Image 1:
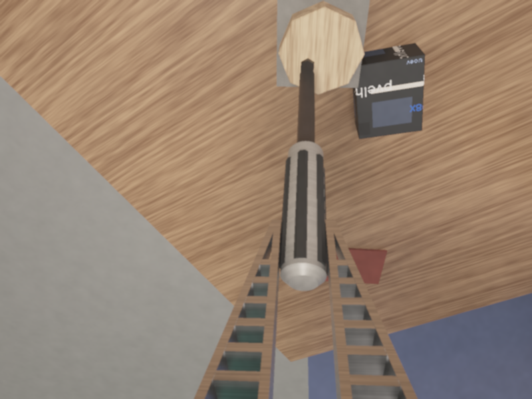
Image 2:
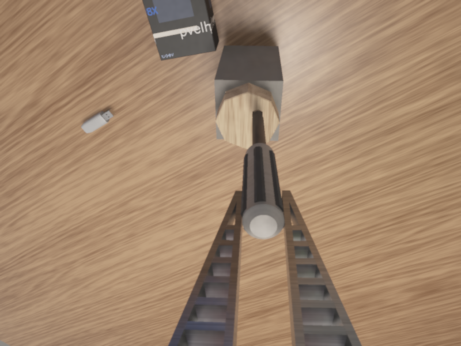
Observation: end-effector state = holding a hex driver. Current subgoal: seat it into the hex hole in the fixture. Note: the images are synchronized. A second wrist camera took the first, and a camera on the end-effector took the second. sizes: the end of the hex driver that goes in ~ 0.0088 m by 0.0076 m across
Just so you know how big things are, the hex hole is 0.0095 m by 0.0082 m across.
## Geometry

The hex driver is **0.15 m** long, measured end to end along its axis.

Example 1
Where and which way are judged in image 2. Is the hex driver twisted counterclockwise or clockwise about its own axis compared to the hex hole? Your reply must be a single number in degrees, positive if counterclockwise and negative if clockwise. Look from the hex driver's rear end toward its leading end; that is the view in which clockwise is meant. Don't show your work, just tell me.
3
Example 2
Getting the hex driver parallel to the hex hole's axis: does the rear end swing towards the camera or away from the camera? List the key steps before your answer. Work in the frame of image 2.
Leading end at (257, 115)
50 mm back along its center line: (258, 137)
If it were straight, that would be at (257, 150)
The difference has a component of 12.1 px towards the camera
At about 1.3 px/mm, that's 12.1 / 1.3 = 9.3 mm
Its rear end leans asin(9.3 / 50) = 11° that way, so its leading end points away from the camera
=> away
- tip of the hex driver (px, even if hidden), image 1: (307, 66)
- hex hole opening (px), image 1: (307, 65)
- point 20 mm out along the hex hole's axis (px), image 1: (307, 77)
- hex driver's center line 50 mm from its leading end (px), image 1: (306, 115)
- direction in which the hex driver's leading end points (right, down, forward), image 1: [0.08, -0.73, 0.67]
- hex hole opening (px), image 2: (257, 114)
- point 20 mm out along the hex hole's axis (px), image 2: (257, 127)
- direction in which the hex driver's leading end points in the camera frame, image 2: [0.06, -0.44, 0.90]
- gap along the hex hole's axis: 1.8 mm
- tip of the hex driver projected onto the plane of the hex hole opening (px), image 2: (257, 114)
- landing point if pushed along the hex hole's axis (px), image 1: (307, 65)
